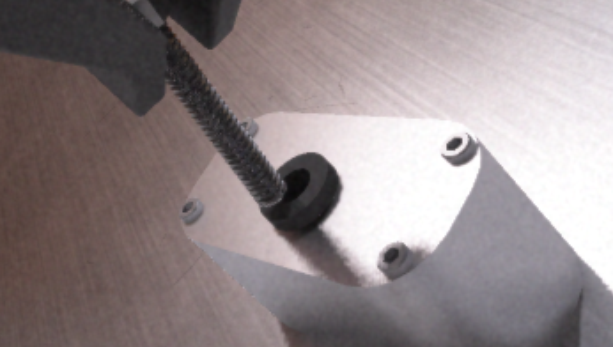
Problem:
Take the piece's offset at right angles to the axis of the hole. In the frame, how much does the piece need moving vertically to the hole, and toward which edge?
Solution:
3.6 mm, toward the top edge
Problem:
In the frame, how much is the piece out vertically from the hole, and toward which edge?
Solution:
3.6 mm, toward the bottom edge
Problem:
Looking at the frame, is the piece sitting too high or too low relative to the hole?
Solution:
Too low
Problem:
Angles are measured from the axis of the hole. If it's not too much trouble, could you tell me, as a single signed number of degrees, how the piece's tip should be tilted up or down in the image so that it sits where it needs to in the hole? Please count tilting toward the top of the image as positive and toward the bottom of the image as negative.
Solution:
+7.8°
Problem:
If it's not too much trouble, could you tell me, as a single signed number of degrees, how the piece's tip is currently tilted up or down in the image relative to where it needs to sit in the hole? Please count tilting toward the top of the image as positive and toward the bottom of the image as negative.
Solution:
-7.8°
